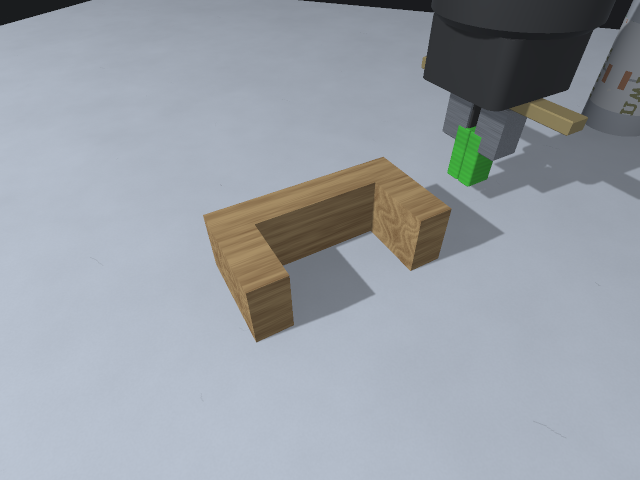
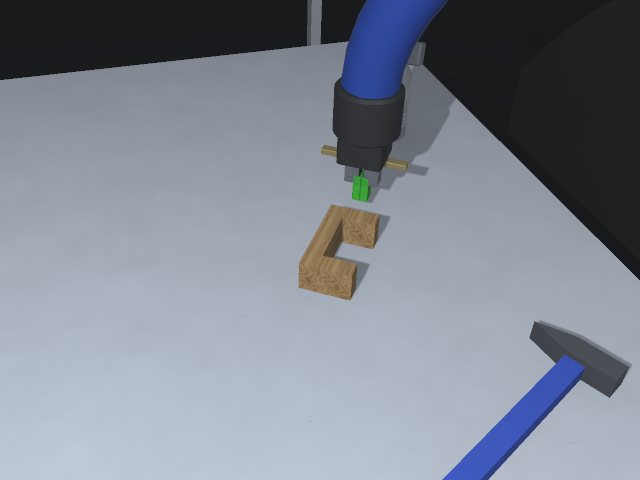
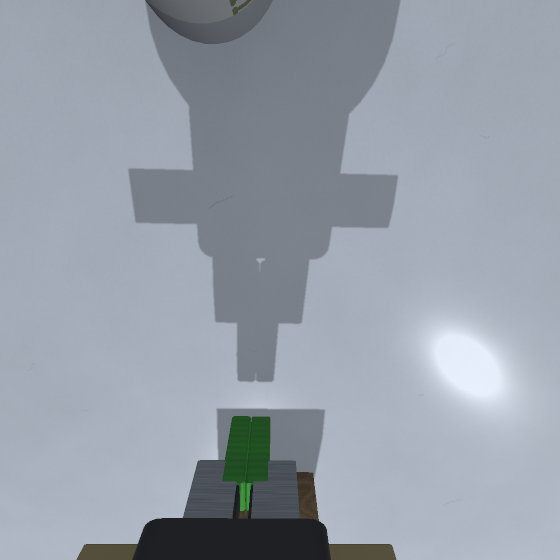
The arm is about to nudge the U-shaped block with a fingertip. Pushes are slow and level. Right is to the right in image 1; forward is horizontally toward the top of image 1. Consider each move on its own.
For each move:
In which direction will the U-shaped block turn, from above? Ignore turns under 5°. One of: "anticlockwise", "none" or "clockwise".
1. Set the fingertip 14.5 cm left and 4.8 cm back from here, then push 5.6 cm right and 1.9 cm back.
anticlockwise
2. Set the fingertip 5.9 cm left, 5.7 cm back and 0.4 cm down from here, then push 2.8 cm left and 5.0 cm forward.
anticlockwise
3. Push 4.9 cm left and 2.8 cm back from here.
none
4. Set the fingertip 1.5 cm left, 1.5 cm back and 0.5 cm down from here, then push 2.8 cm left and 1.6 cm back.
none
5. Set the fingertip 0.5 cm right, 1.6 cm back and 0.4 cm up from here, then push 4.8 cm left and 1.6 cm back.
none
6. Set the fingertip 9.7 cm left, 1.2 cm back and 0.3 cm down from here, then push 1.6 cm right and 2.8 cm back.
none
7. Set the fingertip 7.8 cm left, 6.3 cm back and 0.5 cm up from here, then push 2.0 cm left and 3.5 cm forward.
clockwise
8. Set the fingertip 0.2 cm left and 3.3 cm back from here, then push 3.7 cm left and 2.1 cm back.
clockwise
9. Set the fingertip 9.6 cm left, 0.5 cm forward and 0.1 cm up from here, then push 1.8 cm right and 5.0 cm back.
none
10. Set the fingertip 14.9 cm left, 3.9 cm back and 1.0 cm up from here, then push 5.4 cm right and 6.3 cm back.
anticlockwise
